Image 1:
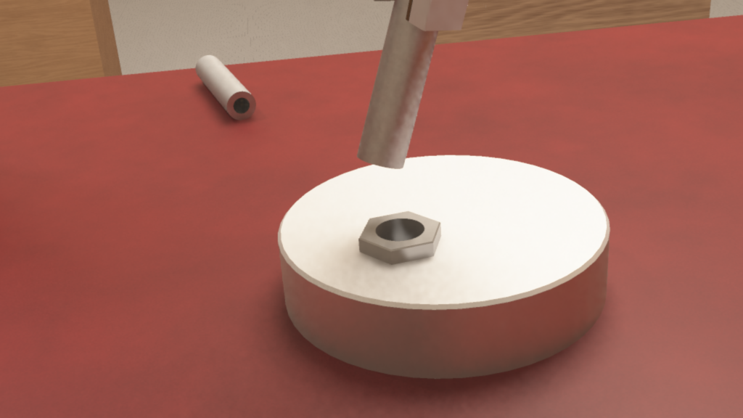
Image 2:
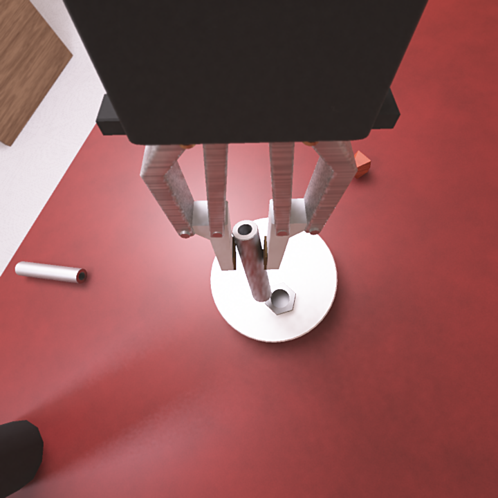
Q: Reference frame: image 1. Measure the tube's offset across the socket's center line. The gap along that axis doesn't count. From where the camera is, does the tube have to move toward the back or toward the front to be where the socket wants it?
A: front

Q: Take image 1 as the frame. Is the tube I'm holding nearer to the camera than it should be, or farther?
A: It's farther than it should be.

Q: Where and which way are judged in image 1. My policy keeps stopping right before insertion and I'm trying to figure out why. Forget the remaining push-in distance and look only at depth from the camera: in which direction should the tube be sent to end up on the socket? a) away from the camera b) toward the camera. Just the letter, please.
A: b

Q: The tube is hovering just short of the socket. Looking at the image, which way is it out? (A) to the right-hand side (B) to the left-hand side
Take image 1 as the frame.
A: B

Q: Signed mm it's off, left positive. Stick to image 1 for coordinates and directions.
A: 5 mm

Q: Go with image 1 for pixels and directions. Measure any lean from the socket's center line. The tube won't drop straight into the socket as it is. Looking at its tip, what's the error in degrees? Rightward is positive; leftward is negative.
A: -17°

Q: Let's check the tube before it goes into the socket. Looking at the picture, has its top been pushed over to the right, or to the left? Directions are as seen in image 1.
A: Right

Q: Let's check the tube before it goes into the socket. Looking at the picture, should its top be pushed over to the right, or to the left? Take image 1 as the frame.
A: Left

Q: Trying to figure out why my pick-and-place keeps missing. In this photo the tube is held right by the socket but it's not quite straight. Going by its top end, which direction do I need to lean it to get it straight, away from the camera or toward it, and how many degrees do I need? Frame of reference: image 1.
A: Toward the camera, 12°

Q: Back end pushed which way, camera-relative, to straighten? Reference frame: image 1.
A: Toward the camera.
